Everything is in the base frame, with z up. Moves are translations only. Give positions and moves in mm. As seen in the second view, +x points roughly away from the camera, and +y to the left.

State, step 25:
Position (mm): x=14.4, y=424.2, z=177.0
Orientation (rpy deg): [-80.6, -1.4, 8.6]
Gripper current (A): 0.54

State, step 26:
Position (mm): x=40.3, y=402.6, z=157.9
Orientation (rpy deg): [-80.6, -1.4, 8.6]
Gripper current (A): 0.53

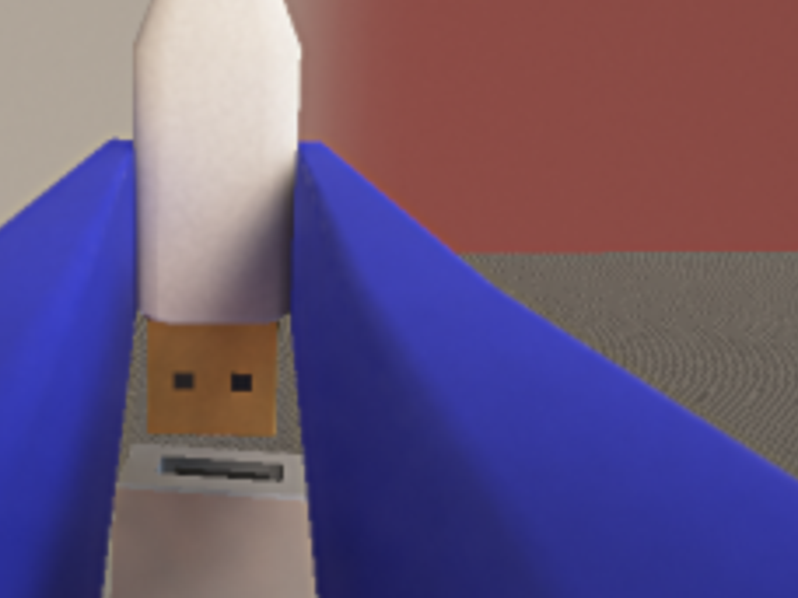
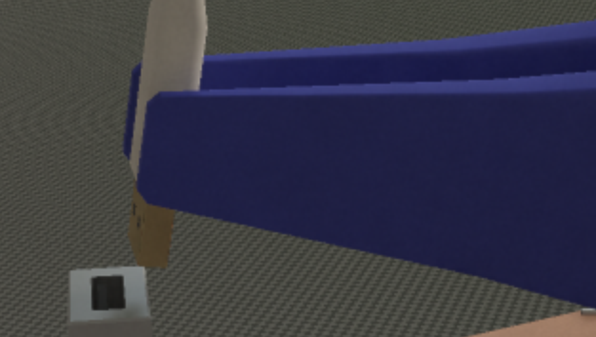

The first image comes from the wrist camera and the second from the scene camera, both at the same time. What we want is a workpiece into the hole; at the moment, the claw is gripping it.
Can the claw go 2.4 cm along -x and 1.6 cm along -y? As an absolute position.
x=16.3, y=386.6, z=157.9
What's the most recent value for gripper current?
0.53 A
